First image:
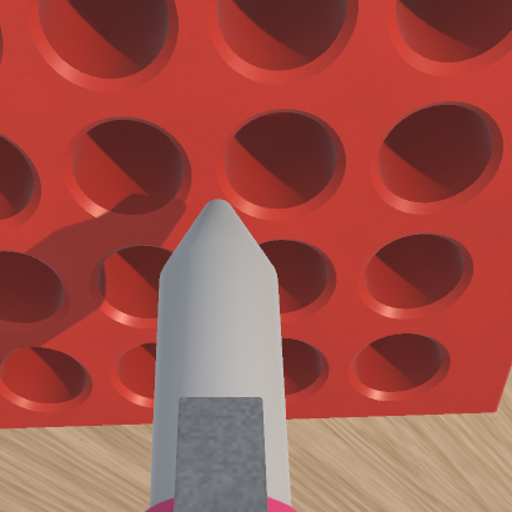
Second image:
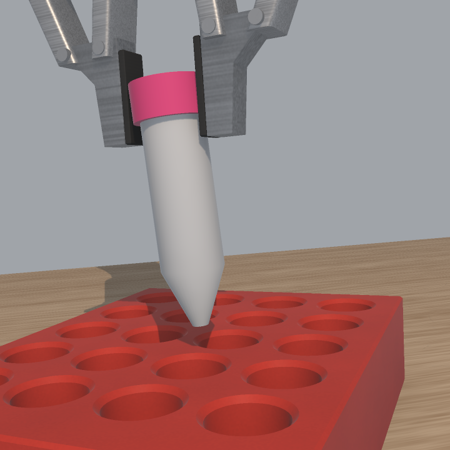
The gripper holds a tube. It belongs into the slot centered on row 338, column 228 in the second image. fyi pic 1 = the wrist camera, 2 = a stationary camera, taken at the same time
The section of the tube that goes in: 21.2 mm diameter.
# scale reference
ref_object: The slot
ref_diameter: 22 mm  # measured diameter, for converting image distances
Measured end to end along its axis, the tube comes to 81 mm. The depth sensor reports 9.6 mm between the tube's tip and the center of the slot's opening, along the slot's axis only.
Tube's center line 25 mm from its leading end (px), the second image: x=190, y=250
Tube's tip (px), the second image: x=200, y=324
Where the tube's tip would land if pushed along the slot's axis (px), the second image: x=202, y=353
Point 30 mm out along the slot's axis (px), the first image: x=116, y=278

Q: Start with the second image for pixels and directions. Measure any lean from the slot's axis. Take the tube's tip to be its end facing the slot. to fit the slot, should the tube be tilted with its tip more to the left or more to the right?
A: left

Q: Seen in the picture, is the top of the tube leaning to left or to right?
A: left

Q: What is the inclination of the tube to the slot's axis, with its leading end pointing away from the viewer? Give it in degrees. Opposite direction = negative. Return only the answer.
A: -2.1

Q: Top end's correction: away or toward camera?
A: toward

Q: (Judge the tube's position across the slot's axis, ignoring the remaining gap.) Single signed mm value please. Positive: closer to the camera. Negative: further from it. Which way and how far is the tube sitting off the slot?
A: 15
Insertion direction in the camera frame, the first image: [0.00, -0.79, 0.61]
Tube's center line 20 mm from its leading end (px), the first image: x=218, y=288
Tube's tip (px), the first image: x=218, y=209
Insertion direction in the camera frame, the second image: [0.05, 0.99, 0.09]
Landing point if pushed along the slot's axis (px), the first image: x=217, y=179
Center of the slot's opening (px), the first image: x=127, y=174
